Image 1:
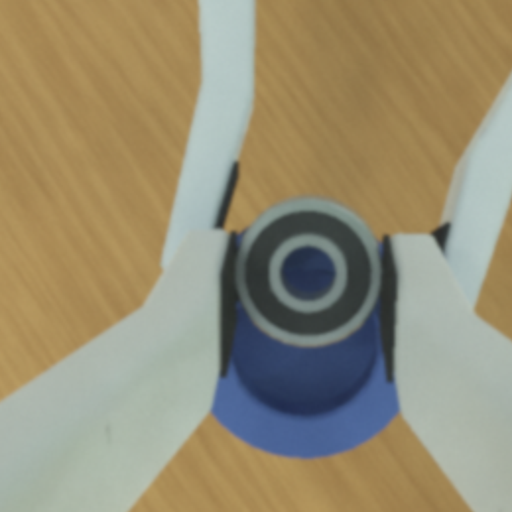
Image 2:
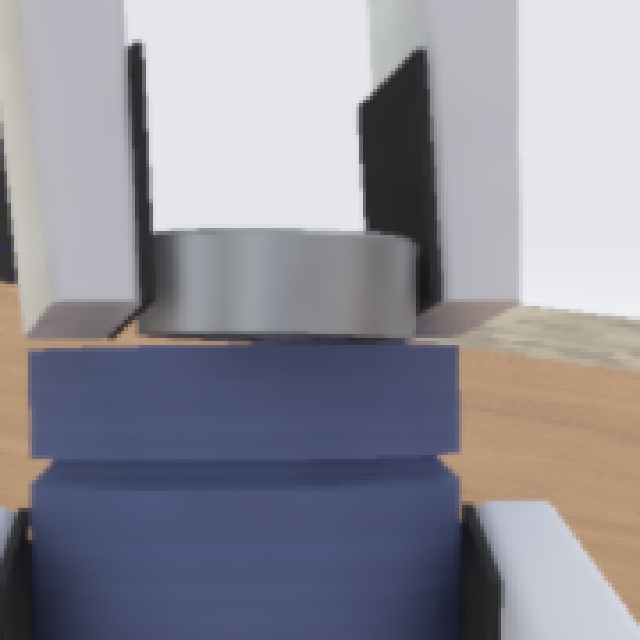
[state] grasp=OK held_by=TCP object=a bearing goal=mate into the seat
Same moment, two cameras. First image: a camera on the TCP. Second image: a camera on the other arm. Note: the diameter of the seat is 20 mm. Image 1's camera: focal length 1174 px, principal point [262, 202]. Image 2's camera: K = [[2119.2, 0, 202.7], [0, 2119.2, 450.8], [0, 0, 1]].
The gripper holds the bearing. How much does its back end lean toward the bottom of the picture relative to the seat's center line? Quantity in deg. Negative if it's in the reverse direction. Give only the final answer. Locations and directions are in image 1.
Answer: 0
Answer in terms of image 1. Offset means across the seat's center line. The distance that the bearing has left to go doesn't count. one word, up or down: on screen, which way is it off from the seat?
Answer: up
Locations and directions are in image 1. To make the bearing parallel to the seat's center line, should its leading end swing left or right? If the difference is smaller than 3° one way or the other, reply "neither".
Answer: neither
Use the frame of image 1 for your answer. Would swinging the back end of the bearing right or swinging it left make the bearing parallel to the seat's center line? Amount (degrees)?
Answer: right, 2°
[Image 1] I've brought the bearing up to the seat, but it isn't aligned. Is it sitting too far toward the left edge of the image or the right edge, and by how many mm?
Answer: The right edge, 0.8 mm
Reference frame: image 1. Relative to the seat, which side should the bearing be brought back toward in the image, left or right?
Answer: Left
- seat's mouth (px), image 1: [303, 344]
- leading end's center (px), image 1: [309, 265]
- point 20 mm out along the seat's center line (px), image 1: [302, 382]
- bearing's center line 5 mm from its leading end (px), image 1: [308, 271]
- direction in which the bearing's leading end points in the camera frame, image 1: [0.08, -0.10, 0.99]
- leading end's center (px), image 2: [275, 338]
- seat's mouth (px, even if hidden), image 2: [243, 349]
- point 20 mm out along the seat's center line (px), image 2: [240, 75]
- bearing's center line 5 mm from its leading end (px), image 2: [277, 264]
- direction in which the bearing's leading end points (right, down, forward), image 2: [-0.02, 1.00, 0.02]
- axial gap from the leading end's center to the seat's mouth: 0.5 mm
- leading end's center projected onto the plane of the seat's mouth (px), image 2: [275, 345]
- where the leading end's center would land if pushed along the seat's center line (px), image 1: [309, 264]
